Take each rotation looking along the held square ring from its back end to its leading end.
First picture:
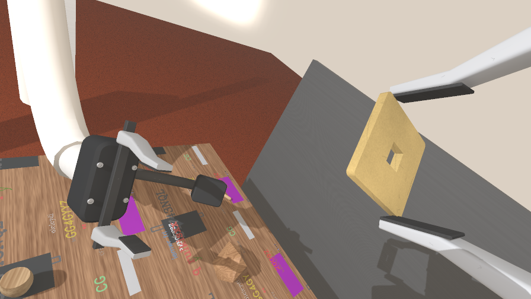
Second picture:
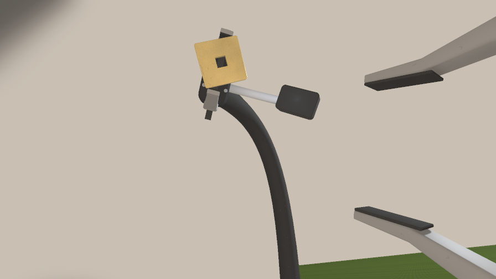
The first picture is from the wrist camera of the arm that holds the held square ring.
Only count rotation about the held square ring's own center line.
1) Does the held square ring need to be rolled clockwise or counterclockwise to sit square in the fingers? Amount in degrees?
counterclockwise, 28 degrees

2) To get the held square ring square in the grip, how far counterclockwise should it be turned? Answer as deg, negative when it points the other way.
28
